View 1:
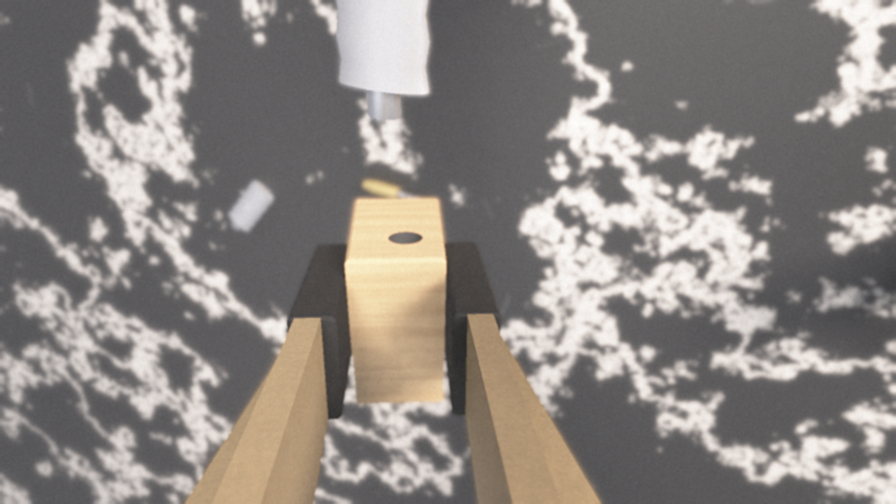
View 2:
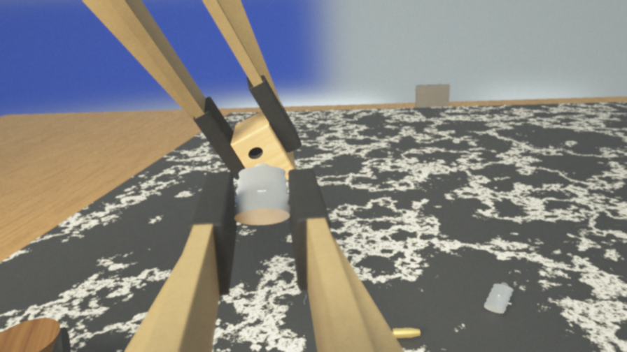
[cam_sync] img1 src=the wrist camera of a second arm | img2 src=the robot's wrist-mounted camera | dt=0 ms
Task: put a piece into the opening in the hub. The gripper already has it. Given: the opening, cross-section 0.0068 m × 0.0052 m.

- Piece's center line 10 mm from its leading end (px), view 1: (382, 57)
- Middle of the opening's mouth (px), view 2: (255, 153)
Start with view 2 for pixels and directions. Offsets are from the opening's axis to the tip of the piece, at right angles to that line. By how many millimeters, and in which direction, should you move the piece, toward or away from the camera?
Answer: 1.7 mm away from the camera
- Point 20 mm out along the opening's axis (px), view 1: (403, 140)
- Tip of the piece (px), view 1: (384, 116)
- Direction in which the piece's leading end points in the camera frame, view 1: [-0.02, 0.86, 0.50]
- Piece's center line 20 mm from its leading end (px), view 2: (262, 188)
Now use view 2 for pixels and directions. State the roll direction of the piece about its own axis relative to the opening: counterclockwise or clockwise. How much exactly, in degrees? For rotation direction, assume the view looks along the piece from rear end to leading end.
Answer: Clockwise, 27°
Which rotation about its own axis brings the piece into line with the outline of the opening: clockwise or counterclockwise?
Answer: Counterclockwise
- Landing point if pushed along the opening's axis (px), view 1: (388, 238)
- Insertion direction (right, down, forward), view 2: [-0.11, -0.35, 0.93]
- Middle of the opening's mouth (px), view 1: (405, 237)
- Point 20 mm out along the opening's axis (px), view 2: (254, 168)
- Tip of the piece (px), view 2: (262, 168)
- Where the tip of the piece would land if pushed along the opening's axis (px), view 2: (262, 149)
